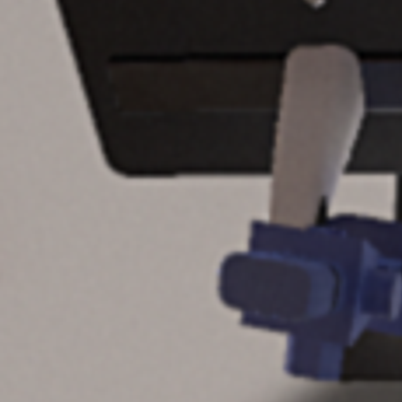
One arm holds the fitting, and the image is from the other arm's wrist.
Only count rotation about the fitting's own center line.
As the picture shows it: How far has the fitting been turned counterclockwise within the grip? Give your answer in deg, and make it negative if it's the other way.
-11
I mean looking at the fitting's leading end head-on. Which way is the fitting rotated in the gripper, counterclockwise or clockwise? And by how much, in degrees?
11° clockwise
